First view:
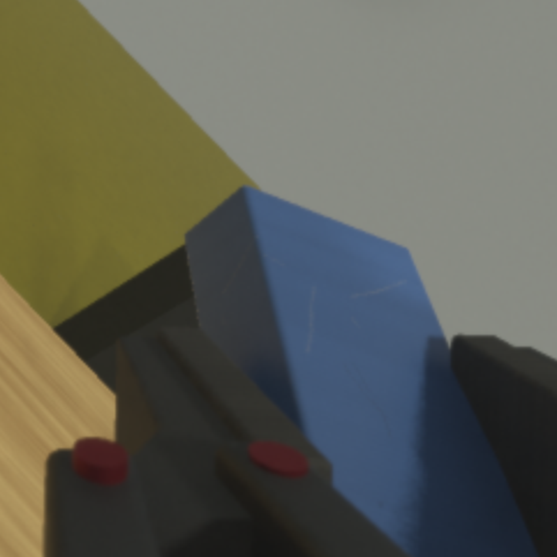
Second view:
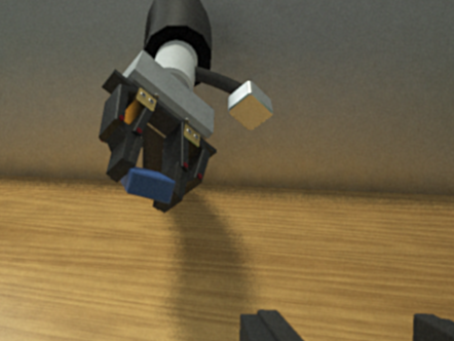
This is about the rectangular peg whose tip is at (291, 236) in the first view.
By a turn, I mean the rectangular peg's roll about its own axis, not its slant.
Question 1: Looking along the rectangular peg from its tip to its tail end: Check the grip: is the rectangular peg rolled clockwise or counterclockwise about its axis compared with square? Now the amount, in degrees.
20.2° counterclockwise

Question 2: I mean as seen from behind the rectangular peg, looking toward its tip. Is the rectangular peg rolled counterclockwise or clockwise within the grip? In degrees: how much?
20.2° clockwise

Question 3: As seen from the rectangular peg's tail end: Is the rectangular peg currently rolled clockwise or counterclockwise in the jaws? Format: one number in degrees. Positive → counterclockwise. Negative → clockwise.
-20.2

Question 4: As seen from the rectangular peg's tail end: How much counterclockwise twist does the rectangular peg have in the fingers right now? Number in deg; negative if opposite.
-20.2
